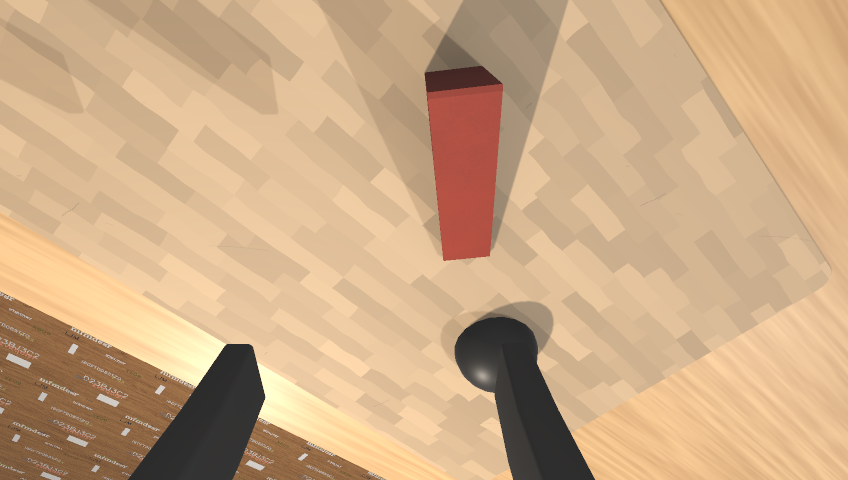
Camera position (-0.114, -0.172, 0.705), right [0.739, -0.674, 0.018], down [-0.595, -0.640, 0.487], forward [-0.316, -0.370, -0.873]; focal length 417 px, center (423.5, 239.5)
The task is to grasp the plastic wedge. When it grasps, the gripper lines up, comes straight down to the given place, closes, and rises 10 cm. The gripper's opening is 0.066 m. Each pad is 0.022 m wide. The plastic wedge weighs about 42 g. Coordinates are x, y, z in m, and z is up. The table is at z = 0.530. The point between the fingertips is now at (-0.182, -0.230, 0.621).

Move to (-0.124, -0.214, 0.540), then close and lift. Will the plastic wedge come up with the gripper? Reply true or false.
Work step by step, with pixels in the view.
Open fingertips: (386, 119) and (554, 120)
Their height above the table: 0.010 m
Way in: clear.
The fingers overlap it by 0.032 m from their tips.
Width at the pads: 0.023 m
Once gripped, the pads press on it head-on.
Weight: about 42 g
Center of mass: (461, 156), 0.014 m horizontally from the middle of where it's gripped
The pads can hold that.
Answer: true
